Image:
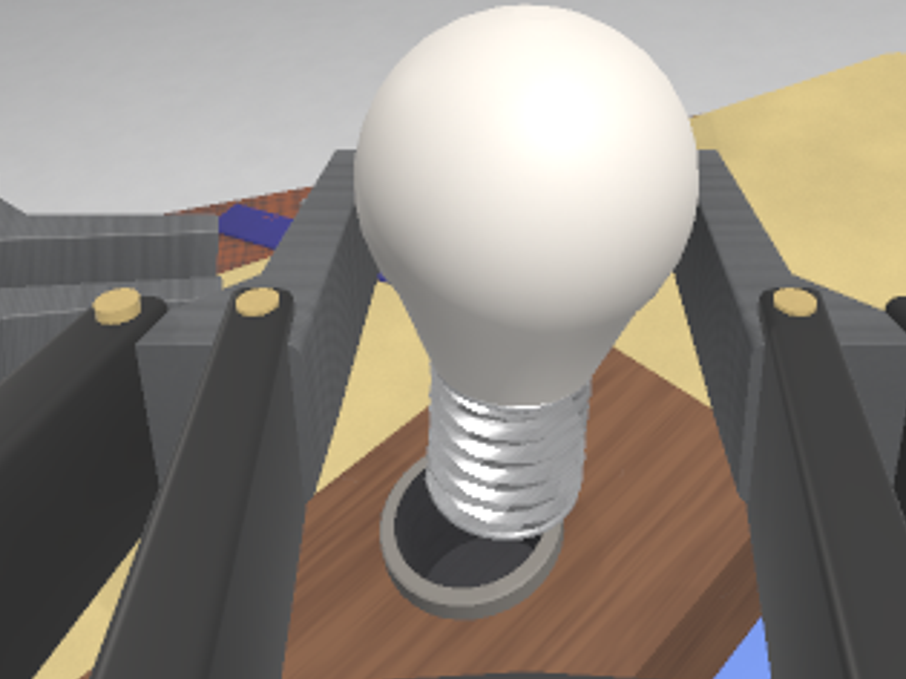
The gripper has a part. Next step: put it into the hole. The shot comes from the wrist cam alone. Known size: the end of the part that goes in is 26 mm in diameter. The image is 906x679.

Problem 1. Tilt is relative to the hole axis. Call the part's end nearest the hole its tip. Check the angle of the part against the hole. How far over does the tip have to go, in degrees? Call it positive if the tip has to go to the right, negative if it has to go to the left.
+11°

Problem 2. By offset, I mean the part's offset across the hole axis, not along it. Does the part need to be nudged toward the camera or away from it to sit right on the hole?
Away from it

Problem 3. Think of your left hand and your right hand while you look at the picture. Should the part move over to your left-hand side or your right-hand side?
It should move over to the left-hand side.

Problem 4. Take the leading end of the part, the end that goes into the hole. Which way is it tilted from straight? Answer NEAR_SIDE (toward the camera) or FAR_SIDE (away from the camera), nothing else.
NEAR_SIDE

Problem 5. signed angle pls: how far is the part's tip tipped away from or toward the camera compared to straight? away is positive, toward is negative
-7°
